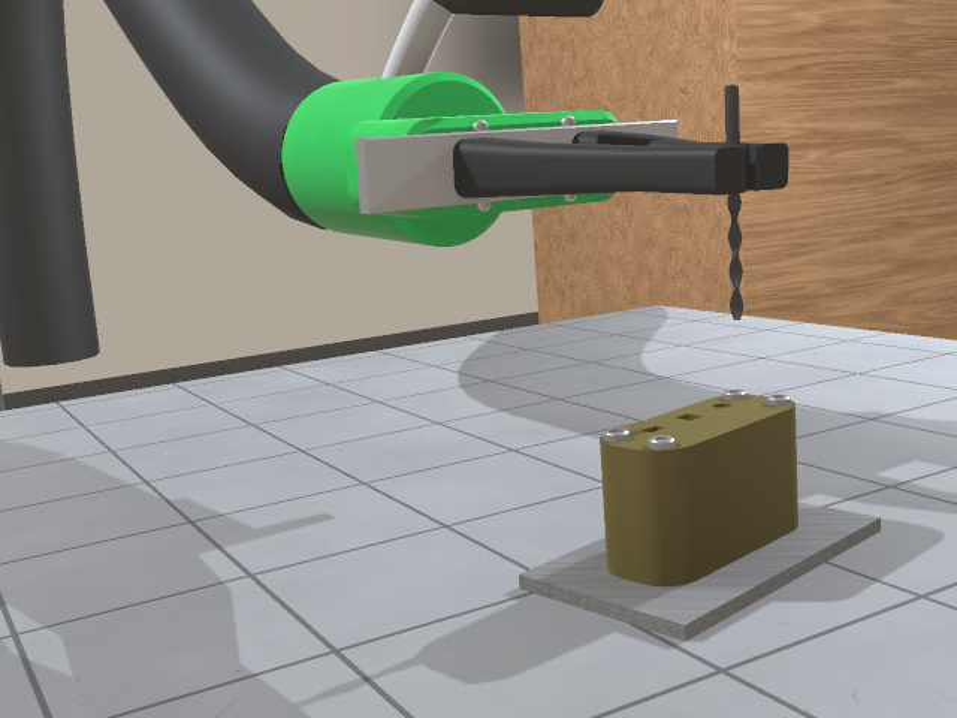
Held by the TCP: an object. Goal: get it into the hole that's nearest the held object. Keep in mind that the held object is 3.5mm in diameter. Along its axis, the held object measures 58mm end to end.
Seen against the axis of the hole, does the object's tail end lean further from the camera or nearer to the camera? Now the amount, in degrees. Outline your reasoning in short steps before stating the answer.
If it were straight, the object would be seen about 81° from end-on
It's seen about 83° from end-on
Its tail end leans 83 - 81 = 2° further from the camera, so its bottom points nearer to the camera
Answer: further, 2 degrees
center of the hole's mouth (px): (722, 405)
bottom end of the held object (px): (736, 319)
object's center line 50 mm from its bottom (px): (732, 120)
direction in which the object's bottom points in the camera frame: [0.06, 0.99, 0.15]
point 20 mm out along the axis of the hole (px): (719, 329)
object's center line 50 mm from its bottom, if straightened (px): (729, 120)
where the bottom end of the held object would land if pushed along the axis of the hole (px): (739, 404)
